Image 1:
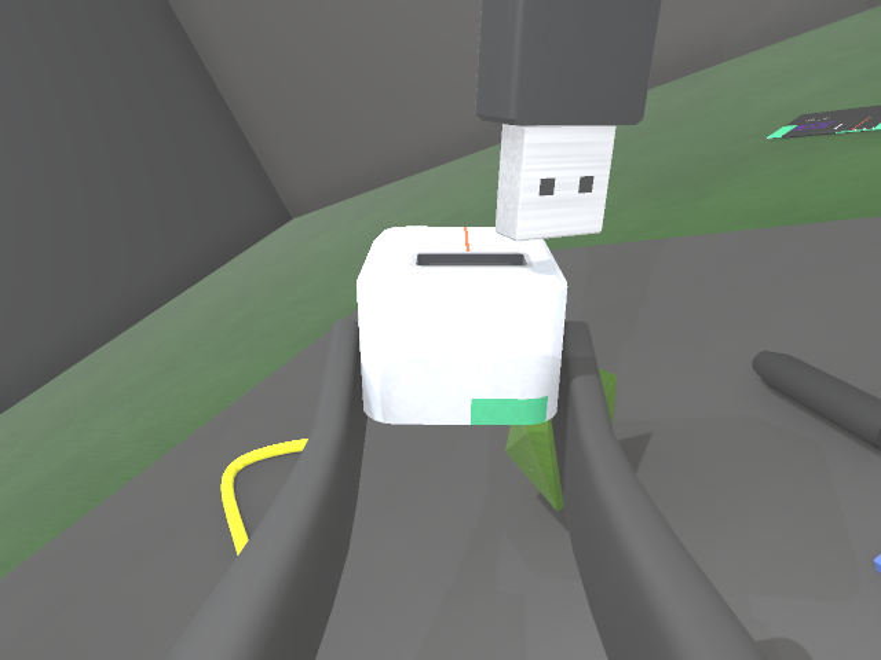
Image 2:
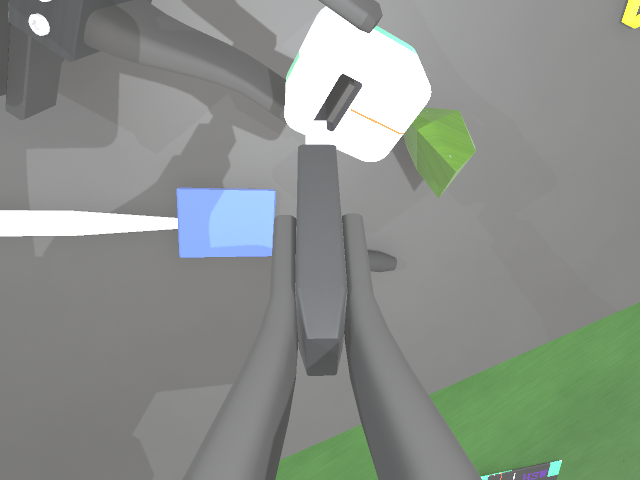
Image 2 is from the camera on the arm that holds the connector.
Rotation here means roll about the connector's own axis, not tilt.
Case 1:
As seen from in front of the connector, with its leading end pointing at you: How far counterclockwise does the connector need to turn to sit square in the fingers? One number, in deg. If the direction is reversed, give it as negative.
0
